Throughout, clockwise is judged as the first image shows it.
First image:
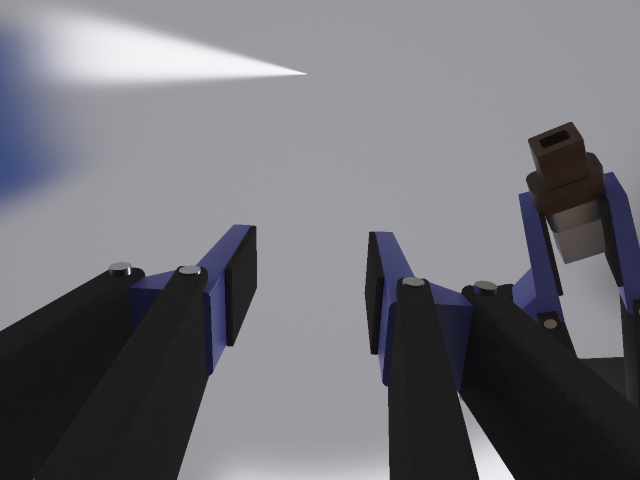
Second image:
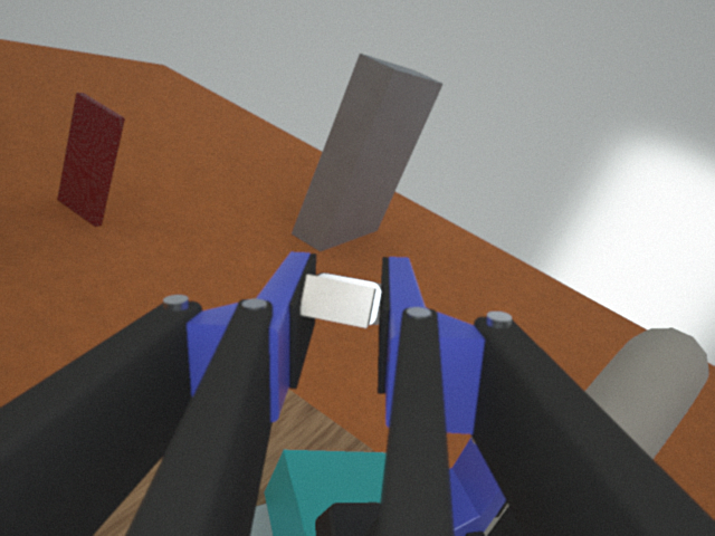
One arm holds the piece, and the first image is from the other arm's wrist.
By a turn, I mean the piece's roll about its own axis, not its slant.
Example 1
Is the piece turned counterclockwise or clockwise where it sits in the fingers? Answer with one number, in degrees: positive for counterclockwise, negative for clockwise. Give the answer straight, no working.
8.1
